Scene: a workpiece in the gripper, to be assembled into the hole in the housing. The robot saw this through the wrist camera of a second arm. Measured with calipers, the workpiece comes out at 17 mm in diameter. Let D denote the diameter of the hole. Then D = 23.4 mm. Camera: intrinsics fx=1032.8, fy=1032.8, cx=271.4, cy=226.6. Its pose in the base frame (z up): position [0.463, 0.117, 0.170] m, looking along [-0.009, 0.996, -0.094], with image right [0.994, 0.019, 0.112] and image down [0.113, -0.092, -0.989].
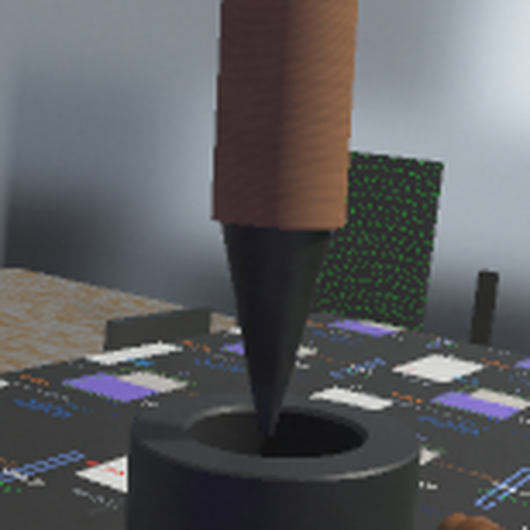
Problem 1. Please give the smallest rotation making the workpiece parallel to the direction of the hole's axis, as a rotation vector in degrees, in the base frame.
[0, 0, 0]
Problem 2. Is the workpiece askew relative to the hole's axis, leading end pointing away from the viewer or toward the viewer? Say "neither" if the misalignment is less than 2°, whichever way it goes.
neither
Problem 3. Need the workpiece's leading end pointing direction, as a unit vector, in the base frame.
[0.06, 0.00, -1.00]
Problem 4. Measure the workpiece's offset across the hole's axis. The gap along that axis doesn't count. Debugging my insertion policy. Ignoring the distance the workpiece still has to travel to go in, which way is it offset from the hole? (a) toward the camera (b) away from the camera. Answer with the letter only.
a
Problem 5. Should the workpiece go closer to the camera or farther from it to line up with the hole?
Farther
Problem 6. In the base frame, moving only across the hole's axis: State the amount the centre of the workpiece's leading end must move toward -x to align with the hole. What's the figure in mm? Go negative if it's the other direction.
-1
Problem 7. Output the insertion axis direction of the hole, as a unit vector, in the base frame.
[0.06, 0.00, -1.00]
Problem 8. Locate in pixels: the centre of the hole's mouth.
(275, 428)
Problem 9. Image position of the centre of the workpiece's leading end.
(266, 433)
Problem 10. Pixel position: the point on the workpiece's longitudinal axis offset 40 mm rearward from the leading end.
(283, 121)
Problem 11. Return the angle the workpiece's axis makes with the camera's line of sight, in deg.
74°
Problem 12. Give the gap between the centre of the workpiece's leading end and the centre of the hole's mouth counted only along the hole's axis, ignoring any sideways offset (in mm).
1 mm
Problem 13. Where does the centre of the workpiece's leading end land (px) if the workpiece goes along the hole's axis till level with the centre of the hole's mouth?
(266, 439)
